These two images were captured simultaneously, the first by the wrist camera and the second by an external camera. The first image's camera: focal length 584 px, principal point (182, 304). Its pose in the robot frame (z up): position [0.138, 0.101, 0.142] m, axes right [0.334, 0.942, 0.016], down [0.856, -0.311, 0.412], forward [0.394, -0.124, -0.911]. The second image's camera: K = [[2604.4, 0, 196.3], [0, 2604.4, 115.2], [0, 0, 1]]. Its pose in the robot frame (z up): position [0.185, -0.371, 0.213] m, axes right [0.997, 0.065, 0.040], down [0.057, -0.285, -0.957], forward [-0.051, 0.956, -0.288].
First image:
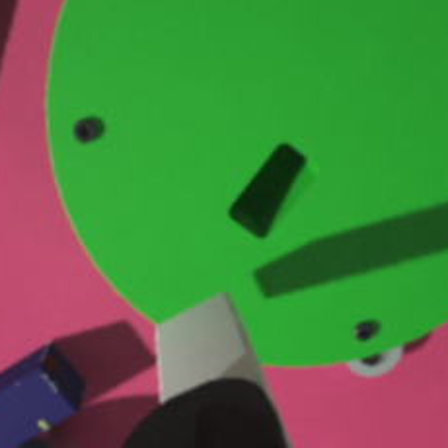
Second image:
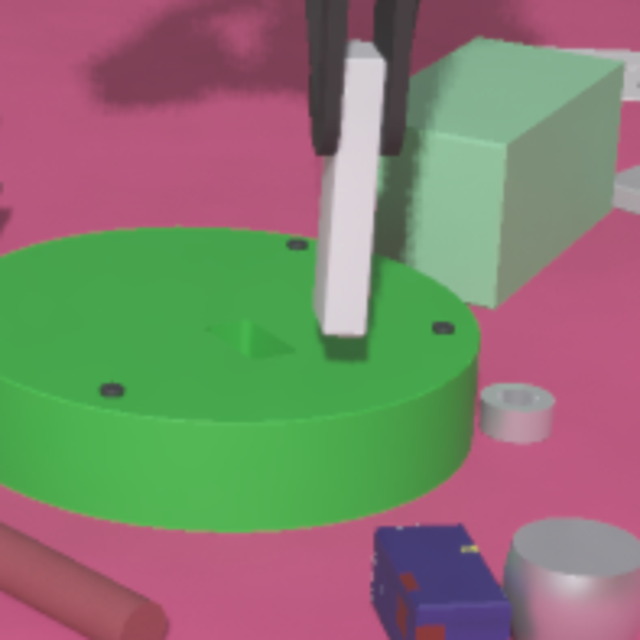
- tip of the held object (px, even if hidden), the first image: (198, 322)
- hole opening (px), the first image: (272, 192)
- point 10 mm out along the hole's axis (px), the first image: (280, 204)
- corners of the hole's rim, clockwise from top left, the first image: (282, 138), (322, 170), (263, 242), (224, 214)
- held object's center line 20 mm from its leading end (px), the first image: (210, 372)
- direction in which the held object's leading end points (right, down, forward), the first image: [-0.08, -0.40, 0.91]
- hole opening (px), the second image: (250, 339)
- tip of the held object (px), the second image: (338, 322)
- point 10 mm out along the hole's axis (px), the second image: (253, 292)
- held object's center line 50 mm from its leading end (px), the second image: (357, 63)
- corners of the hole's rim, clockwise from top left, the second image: (203, 327), (248, 319), (299, 351), (253, 360)
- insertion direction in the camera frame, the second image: [-0.04, 0.96, 0.29]
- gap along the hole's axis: 13.4 mm
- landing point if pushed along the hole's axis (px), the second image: (334, 388)
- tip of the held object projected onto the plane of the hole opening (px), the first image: (196, 296)
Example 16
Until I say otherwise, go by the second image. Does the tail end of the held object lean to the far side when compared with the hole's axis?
yes
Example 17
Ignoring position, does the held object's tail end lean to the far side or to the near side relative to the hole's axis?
far side
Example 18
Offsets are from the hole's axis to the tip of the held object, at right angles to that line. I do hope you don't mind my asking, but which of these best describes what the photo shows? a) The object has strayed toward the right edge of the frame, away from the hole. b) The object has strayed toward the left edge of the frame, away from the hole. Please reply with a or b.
a
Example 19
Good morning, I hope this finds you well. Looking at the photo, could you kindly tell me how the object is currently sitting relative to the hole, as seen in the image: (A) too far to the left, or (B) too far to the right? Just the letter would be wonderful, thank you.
B
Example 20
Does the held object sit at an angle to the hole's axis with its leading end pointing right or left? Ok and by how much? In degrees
left, 0.8°
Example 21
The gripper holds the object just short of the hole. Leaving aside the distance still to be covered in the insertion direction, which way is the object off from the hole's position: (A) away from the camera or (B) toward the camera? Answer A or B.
B
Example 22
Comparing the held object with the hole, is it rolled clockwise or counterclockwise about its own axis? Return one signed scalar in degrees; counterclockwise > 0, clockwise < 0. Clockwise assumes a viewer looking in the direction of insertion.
-25.9
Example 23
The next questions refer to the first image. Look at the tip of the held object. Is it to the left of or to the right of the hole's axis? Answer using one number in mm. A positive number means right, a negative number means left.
-22.1
